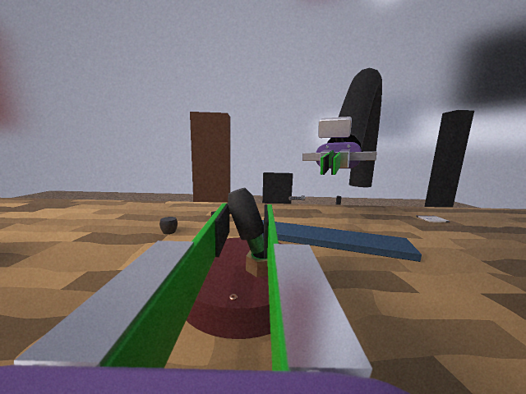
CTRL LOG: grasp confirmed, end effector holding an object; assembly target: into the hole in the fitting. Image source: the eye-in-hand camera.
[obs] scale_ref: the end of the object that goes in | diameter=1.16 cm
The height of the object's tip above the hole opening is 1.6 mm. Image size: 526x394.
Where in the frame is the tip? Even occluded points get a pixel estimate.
[259, 251]
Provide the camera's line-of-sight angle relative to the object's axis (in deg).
66°
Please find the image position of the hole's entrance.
[261, 254]
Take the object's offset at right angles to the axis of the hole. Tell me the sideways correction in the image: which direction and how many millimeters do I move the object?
Right, 2 mm
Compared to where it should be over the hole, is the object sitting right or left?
left
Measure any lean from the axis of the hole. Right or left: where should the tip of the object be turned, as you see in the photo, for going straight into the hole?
left
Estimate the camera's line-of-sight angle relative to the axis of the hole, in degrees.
63°
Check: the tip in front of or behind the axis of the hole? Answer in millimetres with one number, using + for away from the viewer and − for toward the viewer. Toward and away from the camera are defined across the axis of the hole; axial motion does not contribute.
1
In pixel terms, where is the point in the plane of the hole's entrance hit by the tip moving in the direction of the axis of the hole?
[259, 253]
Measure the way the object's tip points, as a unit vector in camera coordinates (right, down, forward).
[0.33, 0.93, 0.18]
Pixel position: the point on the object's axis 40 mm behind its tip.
[240, 199]
